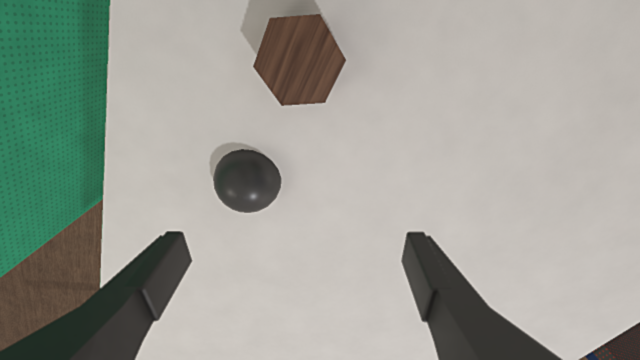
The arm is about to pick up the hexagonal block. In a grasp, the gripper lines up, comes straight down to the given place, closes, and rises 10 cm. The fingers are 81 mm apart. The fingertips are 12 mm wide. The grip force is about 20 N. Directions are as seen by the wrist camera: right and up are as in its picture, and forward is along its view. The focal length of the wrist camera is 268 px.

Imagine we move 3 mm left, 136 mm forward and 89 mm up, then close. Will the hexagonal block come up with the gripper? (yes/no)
no

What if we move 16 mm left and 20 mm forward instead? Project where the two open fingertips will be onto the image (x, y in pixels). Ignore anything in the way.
[174, 235] and [353, 235]

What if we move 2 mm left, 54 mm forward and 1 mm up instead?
[230, 221] and [370, 221]

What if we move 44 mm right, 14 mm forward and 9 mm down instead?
[306, 260] and [495, 260]

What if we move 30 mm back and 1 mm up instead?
[132, 269] and [439, 269]
